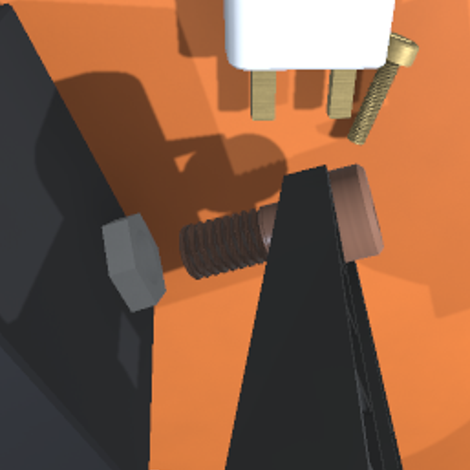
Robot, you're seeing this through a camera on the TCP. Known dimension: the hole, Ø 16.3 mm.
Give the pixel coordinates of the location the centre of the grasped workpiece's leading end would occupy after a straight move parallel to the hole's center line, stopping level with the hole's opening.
[147, 265]

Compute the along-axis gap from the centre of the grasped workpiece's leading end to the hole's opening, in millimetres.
12.3

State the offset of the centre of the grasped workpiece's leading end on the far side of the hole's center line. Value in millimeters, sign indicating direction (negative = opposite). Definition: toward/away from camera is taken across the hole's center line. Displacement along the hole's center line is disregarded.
-2.6

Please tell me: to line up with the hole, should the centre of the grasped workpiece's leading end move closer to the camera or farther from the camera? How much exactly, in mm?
2.6 mm farther

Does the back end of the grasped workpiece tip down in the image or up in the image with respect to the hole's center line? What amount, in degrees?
3° down

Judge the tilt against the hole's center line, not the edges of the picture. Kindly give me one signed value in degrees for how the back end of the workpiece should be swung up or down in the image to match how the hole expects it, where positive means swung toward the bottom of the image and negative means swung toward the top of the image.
-3°

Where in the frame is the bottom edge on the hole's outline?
[156, 284]

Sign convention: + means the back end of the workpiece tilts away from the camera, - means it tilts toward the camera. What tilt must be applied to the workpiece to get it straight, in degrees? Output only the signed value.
+10

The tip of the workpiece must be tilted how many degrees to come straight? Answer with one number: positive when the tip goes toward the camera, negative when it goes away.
+10°

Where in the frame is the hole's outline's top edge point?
[139, 229]

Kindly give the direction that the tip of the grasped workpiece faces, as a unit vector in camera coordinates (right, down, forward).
[-0.96, 0.24, 0.15]

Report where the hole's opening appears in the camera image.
[147, 257]

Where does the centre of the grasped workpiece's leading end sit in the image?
[190, 252]
